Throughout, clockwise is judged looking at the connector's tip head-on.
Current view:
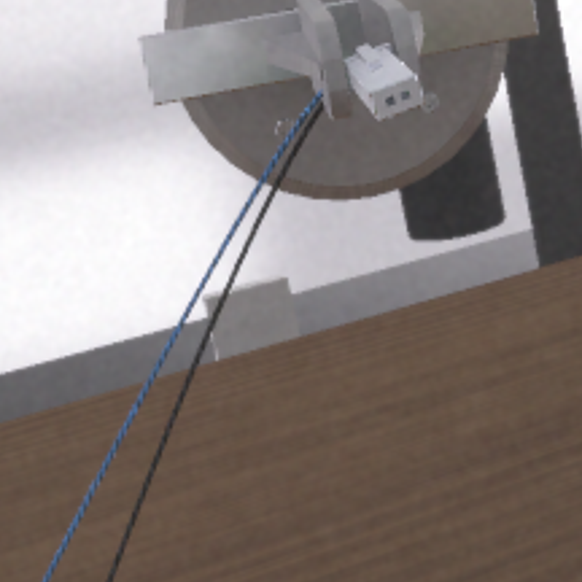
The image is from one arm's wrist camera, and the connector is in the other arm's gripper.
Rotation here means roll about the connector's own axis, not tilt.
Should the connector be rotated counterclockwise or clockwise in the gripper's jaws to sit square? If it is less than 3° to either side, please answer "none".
clockwise

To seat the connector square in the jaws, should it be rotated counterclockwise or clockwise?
clockwise
